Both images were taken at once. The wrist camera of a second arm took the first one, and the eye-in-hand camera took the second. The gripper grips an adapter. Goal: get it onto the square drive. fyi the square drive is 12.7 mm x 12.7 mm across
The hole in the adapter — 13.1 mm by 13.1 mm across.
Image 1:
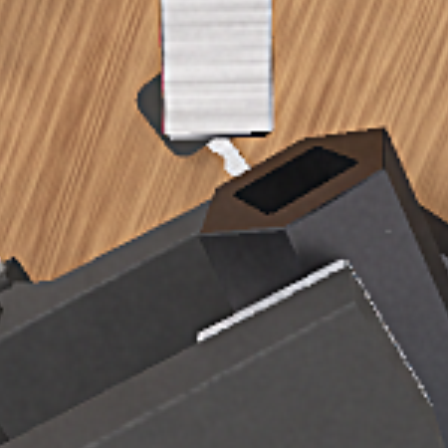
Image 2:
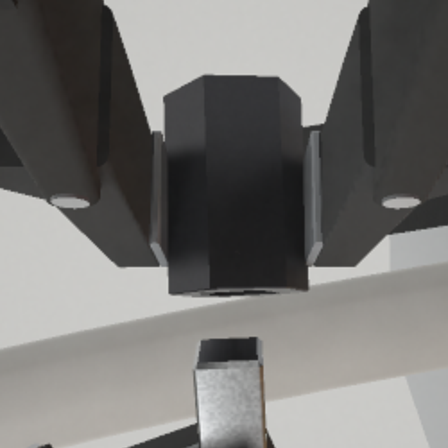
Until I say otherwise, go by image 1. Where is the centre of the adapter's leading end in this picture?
(294, 178)

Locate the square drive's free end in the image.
(218, 125)

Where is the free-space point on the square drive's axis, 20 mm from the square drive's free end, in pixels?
(221, 282)

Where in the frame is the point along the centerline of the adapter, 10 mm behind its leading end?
(325, 248)

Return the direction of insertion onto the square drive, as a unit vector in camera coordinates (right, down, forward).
[-0.02, -0.98, -0.18]

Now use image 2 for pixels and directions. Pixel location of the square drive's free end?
(228, 349)

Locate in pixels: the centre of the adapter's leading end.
(239, 293)

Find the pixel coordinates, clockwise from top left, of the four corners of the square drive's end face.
(201, 339), (257, 336), (257, 360), (197, 362)

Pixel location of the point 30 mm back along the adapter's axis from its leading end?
(234, 141)

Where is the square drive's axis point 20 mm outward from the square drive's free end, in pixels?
(222, 245)

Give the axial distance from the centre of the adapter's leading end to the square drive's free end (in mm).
8 mm

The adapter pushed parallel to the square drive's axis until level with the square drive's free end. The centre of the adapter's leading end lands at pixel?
(241, 330)

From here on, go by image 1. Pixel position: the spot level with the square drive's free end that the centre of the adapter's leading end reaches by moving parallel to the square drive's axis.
(293, 117)

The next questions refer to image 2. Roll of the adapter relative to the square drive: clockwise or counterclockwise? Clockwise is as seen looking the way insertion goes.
Clockwise

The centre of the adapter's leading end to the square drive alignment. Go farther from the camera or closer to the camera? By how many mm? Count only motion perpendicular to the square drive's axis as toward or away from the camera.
Closer, 9 mm

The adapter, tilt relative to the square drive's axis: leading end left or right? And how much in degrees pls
Left, 1.5°

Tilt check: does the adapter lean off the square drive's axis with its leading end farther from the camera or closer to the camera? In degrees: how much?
Closer, 22.6°

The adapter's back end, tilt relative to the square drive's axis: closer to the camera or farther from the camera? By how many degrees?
Farther, 22.6°

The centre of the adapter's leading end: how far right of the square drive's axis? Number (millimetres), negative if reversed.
3

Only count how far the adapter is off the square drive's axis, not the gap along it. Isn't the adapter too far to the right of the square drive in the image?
Yes

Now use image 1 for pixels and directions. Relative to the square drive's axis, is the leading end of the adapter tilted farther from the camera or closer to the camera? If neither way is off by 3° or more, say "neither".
neither
